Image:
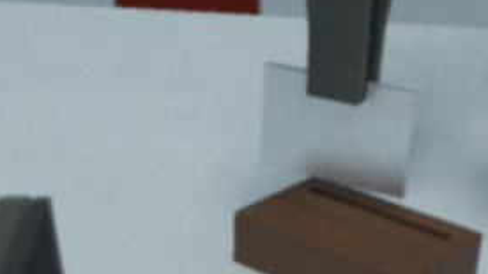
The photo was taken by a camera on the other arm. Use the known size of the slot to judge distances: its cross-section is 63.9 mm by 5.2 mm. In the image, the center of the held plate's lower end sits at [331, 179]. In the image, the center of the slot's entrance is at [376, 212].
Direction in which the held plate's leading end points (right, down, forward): [-0.04, 0.90, 0.44]
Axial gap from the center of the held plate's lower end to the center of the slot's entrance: 6.2 mm
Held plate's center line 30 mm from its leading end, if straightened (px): [336, 106]
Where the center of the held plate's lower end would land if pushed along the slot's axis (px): [330, 193]

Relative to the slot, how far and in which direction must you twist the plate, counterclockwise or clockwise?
Twist it 9.5° clockwise.

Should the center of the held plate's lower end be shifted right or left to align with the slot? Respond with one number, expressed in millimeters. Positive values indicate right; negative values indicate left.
18.8

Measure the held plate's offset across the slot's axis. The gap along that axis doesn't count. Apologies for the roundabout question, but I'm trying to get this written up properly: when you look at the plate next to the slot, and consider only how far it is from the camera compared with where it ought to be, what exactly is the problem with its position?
It's too far from the camera
